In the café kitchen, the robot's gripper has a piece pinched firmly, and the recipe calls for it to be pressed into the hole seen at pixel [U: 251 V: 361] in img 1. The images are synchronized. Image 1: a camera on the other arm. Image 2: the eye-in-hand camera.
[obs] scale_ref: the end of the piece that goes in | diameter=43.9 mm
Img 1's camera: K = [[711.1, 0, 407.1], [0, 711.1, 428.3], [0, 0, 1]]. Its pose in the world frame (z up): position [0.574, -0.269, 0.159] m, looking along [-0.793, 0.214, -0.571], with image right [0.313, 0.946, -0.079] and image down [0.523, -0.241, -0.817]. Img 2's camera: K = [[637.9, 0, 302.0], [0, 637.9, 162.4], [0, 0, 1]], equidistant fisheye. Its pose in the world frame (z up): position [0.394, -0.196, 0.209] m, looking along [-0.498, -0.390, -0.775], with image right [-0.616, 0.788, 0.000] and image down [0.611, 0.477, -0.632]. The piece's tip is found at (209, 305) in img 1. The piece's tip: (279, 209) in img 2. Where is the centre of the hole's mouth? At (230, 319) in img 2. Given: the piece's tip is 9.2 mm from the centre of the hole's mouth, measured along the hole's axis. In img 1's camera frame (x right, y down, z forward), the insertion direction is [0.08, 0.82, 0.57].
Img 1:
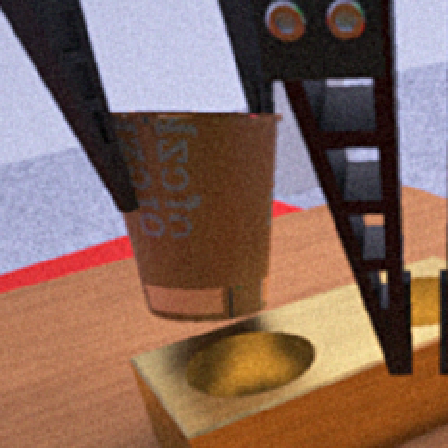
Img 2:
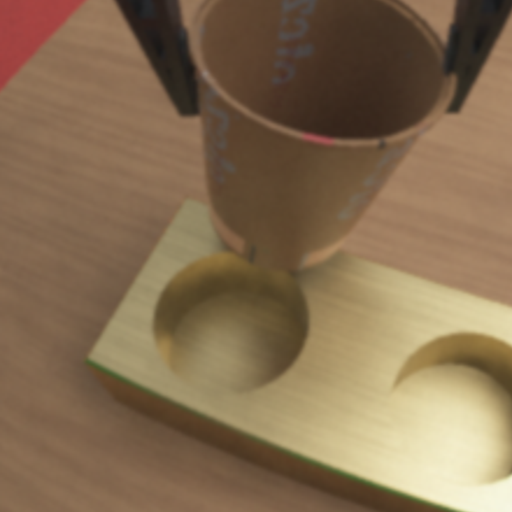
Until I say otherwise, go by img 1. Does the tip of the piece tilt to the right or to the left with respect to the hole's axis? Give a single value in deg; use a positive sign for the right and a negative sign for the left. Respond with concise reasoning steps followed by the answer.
Tip at (209, 305)
50 mm back along its center line: (194, 167)
If it were straight, that would be at (174, 172)
The difference has a component of 20.6 px to the right
At about 2.95 px/mm, that's 20.6 / 2.95 = 7.0 mm
Its top leans asin(7.0 / 50) = 8° that way, so its tip points to the left
Answer: -8

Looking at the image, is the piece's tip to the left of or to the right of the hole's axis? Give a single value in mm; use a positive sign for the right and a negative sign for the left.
-9.7

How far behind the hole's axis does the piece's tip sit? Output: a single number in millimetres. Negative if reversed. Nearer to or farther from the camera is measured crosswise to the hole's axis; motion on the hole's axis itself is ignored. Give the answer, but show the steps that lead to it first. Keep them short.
Img 1: tip at (209, 305), hole at (251, 361)
Img 2: tip at (279, 209), hole at (230, 319)
Let g be the gap along the axis, d the offset away from img 1's camera, and s the offset to the right in img 1
s ≈ -9.7 mm
In img 1 it looks 24.1 mm out along the axis: 0.89 g + 0.46 d + 0.01 s = 24.1
In img 2 it looks 22.0 mm across the axis (right is positive): 0.8 d + 0.59 s = 22.0
Solving: g = 9.3 mm, d = 34.7 mm
Answer: 34.7

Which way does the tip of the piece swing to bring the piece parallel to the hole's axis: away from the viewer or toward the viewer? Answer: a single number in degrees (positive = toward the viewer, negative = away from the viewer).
-7
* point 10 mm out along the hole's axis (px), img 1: (245, 336)
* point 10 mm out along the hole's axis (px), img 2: (226, 304)
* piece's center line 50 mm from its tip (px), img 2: (311, 93)
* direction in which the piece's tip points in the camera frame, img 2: [-0.19, 0.63, 0.75]
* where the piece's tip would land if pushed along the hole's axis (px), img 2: (280, 225)
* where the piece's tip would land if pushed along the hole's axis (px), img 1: (214, 327)
